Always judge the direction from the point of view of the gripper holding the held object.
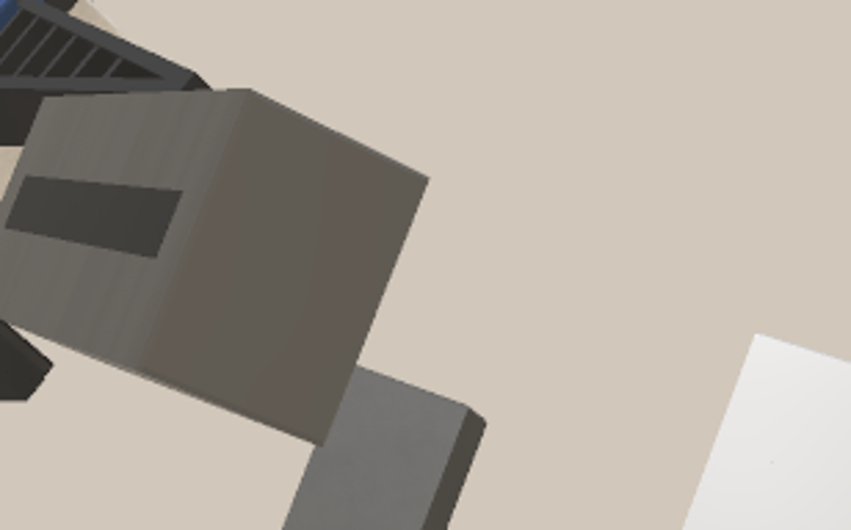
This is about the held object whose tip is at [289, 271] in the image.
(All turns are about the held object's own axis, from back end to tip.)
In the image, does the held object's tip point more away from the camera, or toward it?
toward
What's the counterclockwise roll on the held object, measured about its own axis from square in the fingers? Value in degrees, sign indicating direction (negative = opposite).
-17
